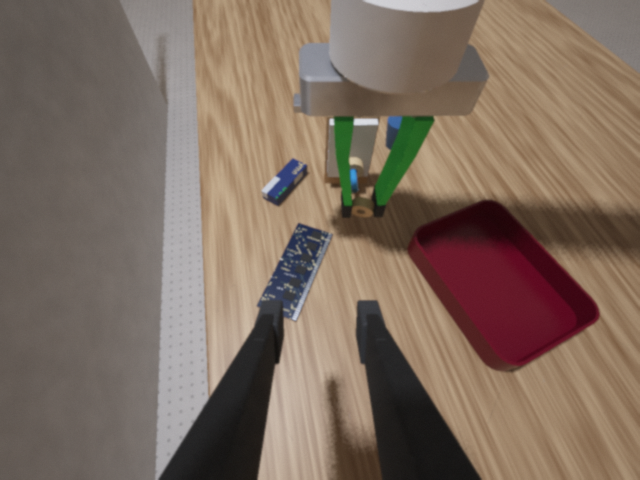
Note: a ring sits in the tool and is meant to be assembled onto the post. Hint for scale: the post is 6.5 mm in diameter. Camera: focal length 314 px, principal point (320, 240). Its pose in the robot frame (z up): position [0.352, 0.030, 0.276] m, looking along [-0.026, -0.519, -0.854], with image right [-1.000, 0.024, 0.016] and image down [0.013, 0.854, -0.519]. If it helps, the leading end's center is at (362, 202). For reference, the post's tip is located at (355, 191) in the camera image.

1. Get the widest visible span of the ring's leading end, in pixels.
23 px
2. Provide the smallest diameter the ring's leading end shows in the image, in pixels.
11 px
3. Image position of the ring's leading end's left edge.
(351, 201)
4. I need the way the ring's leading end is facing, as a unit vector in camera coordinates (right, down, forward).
[0.23, -0.91, 0.36]
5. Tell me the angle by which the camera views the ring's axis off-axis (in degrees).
61 degrees
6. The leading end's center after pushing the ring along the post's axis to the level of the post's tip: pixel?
(361, 191)
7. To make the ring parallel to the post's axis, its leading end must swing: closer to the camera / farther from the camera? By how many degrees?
Farther, 7 degrees
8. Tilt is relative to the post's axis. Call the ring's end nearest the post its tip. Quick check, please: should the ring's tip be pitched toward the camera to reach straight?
No
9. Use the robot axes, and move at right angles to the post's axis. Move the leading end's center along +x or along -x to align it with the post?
+x
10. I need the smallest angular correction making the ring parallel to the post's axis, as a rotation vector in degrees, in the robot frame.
[10, 0, 14]
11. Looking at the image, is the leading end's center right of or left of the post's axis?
Right
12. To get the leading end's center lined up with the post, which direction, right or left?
Left
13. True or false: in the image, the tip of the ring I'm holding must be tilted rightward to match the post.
False
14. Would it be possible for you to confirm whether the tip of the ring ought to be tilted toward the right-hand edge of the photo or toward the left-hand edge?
It ought to be tilted toward the left-hand edge.
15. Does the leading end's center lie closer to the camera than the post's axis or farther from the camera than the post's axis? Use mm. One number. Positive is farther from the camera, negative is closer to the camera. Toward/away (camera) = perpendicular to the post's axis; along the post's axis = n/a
1.2
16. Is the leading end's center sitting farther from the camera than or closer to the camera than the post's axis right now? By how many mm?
Farther, 1.2 mm
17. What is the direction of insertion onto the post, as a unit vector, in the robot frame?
[0.00, -1.00, 0.00]
